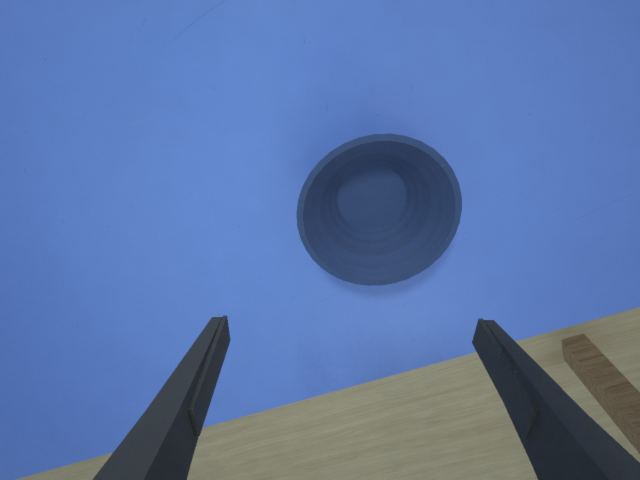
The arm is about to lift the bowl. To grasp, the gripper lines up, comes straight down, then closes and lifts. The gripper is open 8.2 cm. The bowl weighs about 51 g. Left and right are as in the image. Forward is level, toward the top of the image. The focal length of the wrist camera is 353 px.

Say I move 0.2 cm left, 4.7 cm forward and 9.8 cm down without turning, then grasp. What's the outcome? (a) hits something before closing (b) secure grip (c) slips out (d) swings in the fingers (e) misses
a

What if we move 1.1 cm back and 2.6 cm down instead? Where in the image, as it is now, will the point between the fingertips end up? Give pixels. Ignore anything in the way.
(345, 305)

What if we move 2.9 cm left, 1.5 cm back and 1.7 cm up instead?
(259, 402)
